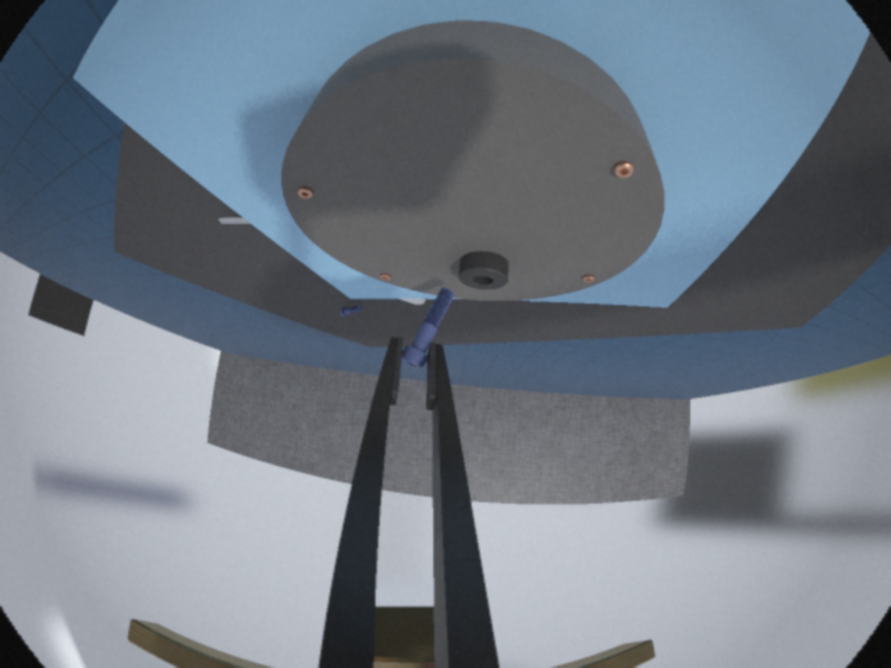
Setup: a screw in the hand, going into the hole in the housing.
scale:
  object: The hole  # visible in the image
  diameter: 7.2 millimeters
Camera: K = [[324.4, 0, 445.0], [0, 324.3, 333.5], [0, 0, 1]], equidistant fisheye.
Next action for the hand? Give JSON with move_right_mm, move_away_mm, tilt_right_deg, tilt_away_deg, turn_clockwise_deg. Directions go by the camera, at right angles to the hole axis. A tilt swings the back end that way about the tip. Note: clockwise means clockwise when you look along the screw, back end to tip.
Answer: {"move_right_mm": 12.3, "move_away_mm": -11.1, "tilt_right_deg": 19, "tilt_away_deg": 2, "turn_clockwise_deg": 0}
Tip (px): [447, 291]
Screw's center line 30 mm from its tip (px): [411, 362]
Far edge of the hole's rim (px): [482, 284]
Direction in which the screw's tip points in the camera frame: [0.43, -0.87, 0.25]
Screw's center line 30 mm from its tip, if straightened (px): [438, 370]
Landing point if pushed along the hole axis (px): [448, 289]
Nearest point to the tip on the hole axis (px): [482, 283]
